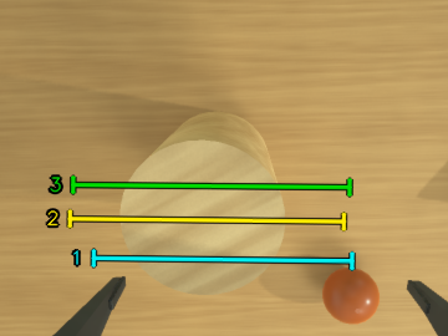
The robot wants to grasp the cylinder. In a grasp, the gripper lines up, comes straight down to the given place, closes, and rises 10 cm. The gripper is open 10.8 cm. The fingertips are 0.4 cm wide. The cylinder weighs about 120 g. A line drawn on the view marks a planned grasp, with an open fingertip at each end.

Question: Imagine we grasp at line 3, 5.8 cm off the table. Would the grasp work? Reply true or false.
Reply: true
